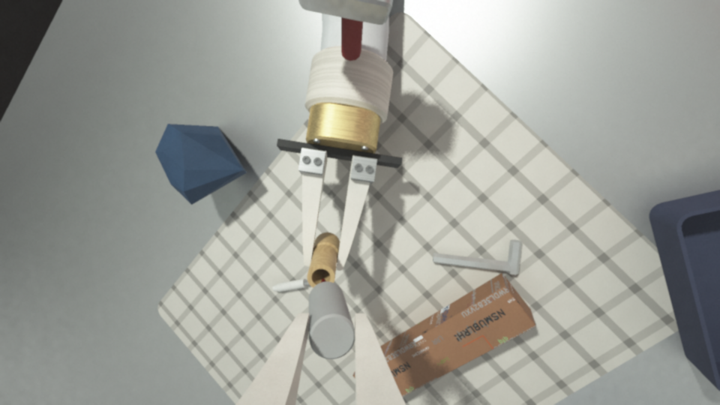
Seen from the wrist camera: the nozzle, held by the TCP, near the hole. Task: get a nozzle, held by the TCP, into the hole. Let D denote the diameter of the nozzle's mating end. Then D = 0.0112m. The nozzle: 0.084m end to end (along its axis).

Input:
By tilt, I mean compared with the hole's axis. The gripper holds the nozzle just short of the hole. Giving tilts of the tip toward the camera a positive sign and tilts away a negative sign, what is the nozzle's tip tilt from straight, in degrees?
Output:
-11.0°
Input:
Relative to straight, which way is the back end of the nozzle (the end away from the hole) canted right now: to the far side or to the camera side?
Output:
Camera side
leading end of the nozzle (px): (323, 280)
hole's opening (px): (321, 277)
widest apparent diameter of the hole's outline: 19 px
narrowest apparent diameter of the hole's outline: 17 px
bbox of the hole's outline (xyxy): [311, 268, 330, 286]
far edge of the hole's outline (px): (319, 286)
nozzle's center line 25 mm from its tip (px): (325, 292)
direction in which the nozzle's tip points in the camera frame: [-0.15, -0.07, 0.99]
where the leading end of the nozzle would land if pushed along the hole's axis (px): (323, 278)
